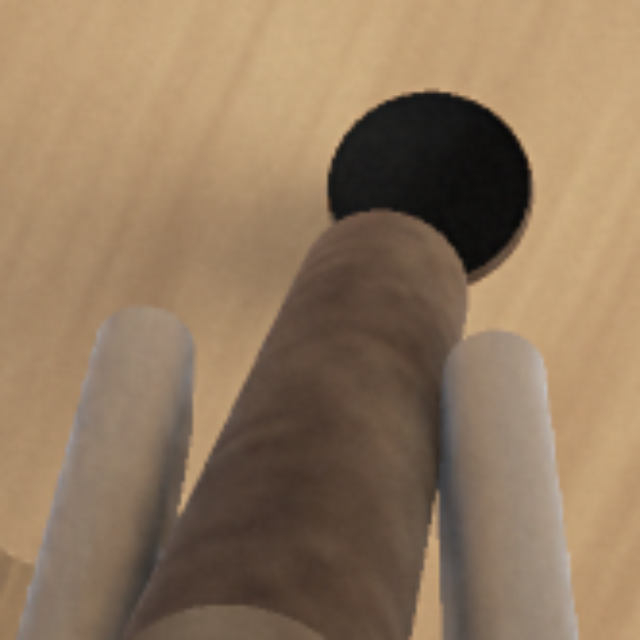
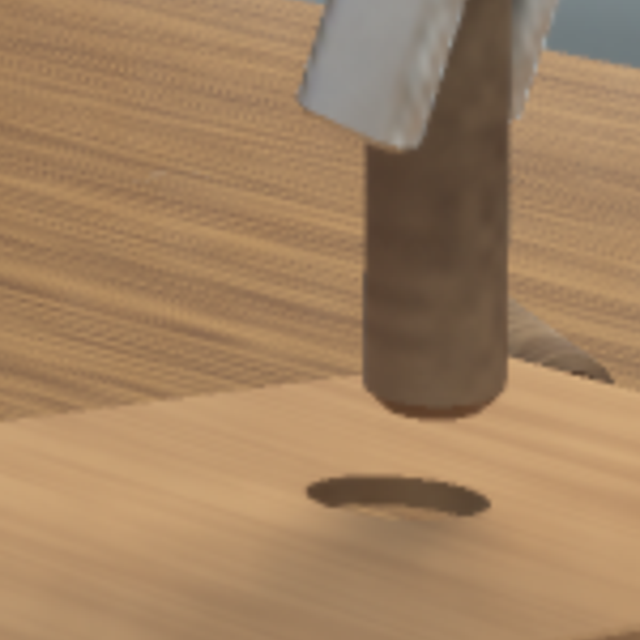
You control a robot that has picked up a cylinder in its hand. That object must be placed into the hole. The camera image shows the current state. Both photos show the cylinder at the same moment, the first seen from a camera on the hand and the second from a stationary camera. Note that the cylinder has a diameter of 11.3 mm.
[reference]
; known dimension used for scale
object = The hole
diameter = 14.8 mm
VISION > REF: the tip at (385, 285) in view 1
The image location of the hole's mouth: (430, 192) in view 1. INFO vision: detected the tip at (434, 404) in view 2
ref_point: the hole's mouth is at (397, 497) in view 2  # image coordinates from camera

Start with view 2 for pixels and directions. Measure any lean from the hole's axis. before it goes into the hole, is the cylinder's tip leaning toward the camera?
no
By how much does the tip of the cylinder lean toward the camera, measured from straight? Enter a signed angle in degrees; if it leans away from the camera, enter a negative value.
-6°
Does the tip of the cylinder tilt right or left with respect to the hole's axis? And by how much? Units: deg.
Right, 3°
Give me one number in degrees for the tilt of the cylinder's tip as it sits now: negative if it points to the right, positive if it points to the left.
-3°
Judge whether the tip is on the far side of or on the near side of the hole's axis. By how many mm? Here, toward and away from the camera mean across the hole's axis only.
Near side, 4.4 mm
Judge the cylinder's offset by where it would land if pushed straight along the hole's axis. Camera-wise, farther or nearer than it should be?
Nearer
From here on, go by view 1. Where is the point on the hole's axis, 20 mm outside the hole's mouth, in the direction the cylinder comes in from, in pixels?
(442, 287)
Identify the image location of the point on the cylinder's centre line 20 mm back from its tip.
(347, 404)
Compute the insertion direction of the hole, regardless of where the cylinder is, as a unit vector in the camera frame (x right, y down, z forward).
[0.01, -0.12, 0.99]
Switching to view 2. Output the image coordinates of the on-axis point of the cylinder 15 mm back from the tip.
(436, 220)
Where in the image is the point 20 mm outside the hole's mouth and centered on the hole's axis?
(413, 250)
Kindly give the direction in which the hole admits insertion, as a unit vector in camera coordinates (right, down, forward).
[-0.05, 0.99, 0.08]
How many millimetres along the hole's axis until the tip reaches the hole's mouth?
8.7 mm
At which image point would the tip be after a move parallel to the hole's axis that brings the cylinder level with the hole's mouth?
(427, 512)
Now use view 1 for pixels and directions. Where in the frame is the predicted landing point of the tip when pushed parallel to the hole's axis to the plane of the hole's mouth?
(384, 245)
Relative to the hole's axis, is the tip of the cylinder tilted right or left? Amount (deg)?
Right, 7°
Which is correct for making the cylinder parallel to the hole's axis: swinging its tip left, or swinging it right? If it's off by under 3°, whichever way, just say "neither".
Left
